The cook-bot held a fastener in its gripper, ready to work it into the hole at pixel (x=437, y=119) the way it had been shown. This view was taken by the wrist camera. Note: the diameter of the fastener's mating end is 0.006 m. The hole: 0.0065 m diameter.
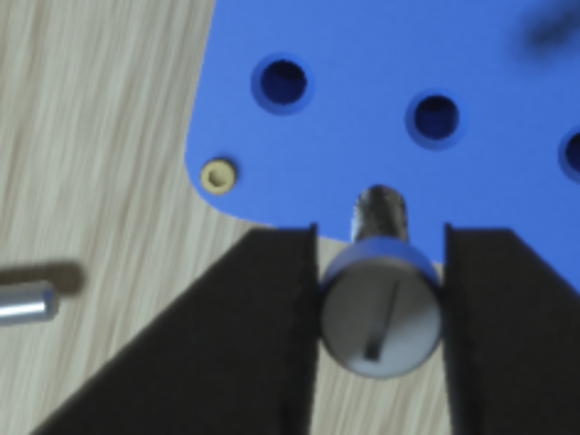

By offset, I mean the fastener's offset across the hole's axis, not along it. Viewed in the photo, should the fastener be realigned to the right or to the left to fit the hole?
Right

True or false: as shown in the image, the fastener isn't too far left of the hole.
False

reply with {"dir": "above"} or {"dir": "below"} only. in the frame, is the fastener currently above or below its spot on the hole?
{"dir": "below"}

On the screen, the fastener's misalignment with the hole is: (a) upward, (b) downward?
(b) downward

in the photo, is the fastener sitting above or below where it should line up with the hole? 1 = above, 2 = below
2
